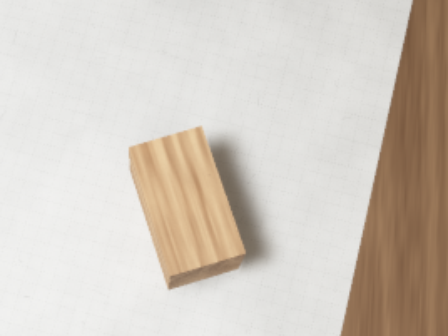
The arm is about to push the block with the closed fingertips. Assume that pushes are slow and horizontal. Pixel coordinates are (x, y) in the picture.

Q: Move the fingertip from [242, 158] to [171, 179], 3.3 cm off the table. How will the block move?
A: It slides, and turns counterclockwise by about 35° (seen from above).
